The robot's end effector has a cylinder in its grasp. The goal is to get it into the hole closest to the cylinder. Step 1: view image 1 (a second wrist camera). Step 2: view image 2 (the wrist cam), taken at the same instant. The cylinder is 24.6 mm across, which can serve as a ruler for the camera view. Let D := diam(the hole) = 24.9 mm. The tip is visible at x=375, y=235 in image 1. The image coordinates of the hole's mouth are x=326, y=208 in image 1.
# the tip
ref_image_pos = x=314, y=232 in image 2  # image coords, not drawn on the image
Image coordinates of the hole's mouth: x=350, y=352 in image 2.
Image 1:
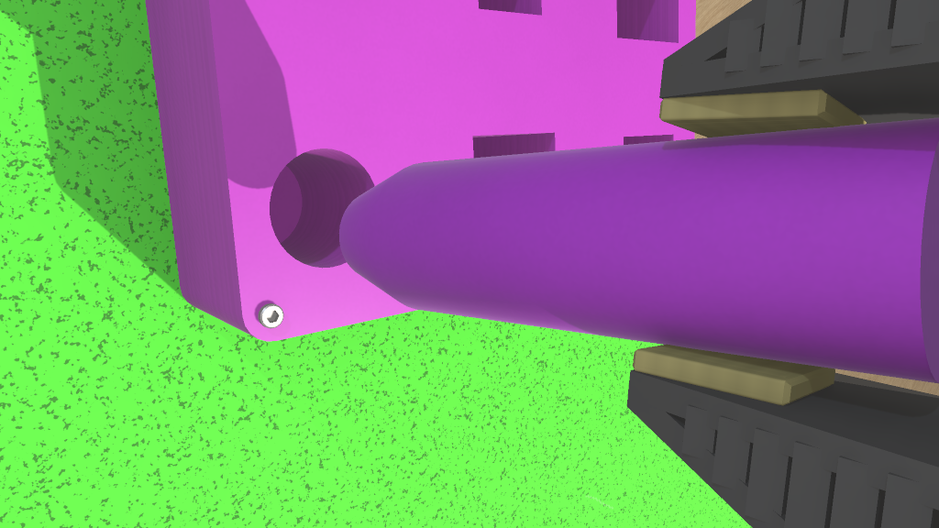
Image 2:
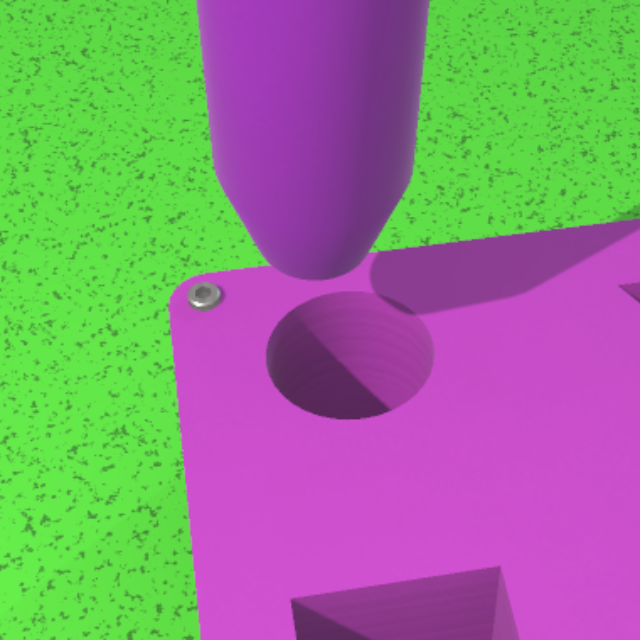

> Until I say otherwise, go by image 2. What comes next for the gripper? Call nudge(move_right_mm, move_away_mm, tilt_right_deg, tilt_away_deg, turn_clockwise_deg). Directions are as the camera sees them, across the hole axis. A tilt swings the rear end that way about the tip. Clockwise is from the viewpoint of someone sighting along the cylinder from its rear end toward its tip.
nudge(3.8, -1.7, -3, 7, 0)
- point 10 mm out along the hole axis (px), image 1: x=349, y=210
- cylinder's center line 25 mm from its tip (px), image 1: x=473, y=237
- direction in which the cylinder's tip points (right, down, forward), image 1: [-0.71, -0.05, 0.70]
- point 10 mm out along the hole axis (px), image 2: x=347, y=306
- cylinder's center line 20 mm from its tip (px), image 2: x=314, y=125
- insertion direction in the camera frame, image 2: [-0.01, 0.57, 0.82]
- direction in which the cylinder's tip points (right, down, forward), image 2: [-0.07, 0.47, 0.88]
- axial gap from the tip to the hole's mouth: 22.8 mm
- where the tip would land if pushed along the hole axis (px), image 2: x=323, y=345
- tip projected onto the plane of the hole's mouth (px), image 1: x=319, y=227
